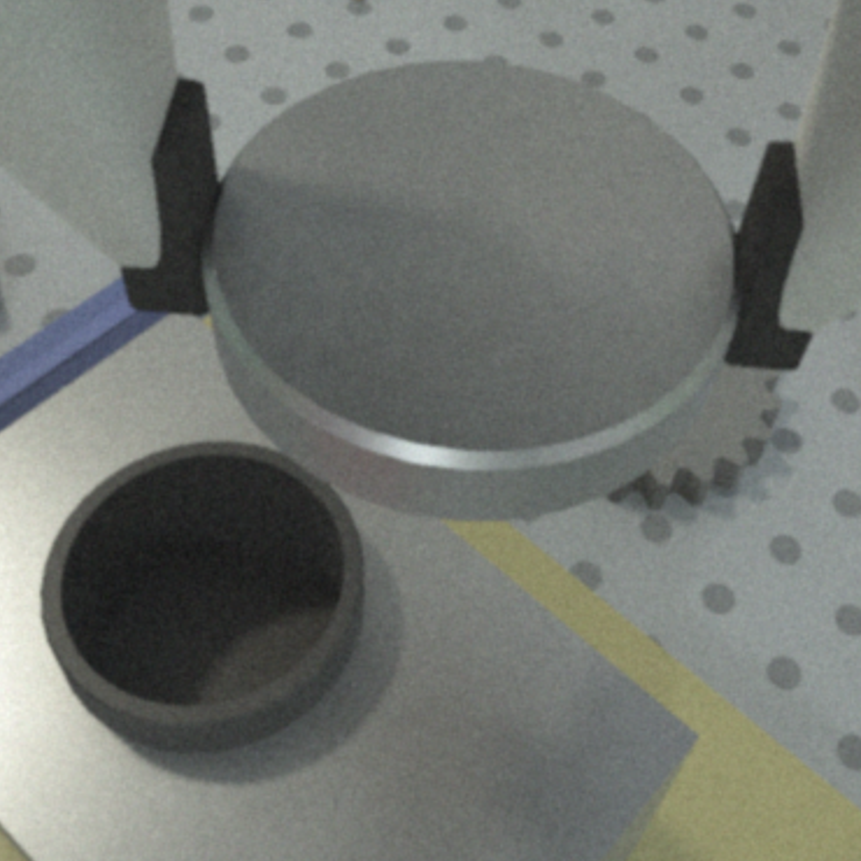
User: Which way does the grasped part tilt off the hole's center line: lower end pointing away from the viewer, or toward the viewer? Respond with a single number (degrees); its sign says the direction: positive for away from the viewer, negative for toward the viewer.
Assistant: 0
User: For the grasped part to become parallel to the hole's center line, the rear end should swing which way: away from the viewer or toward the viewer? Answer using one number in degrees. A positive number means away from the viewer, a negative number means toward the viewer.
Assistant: 0
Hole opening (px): (205, 572)
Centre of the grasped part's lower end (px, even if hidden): (462, 406)
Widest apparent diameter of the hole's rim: 289 px
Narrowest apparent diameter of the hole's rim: 245 px
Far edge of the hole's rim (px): (204, 455)
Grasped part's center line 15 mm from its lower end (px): (471, 314)
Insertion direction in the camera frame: [-0.10, 0.60, 0.79]
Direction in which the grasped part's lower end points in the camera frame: [-0.10, 0.60, 0.79]
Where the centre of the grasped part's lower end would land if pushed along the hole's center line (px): (447, 563)
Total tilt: 0 degrees
